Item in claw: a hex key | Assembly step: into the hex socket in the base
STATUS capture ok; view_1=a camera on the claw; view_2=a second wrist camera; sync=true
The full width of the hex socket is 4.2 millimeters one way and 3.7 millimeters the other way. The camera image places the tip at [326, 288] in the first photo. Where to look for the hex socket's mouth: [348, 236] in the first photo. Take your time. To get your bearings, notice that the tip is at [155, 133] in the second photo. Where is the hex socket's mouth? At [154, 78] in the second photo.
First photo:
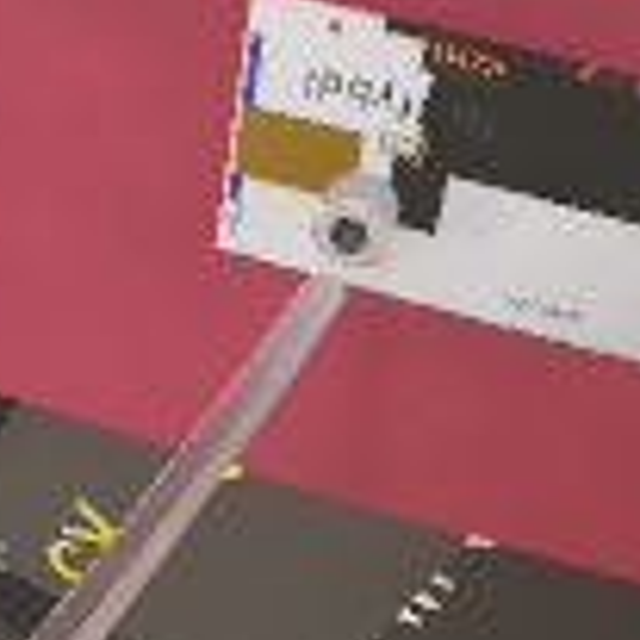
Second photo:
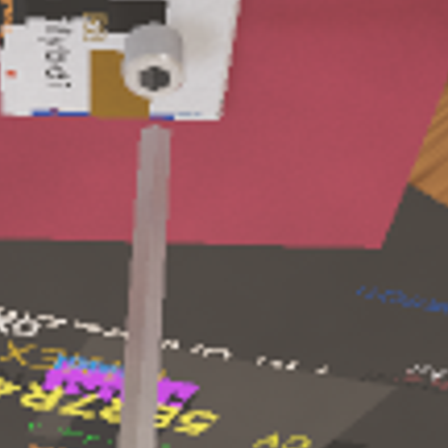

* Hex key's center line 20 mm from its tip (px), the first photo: [237, 412]
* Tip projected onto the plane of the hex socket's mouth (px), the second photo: [154, 78]
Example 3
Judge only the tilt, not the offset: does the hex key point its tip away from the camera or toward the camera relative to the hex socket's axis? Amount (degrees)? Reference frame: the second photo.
6° toward
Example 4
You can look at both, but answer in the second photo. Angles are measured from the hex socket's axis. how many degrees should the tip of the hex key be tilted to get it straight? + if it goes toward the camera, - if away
-6°
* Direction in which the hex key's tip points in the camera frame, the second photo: [0.07, -0.86, 0.51]
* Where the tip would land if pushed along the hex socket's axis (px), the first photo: [348, 236]
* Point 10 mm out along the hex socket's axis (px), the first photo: [323, 297]
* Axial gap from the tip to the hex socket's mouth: 8.7 mm
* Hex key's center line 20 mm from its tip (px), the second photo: [145, 296]
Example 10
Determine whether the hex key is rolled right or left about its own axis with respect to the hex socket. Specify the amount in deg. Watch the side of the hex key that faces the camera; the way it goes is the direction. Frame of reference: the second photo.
Can't tell exactly from this view: probably between 14° left and 21° right. I'd look again from closer, or from another side.
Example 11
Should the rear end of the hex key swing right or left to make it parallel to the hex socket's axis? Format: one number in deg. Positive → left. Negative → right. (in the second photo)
-4
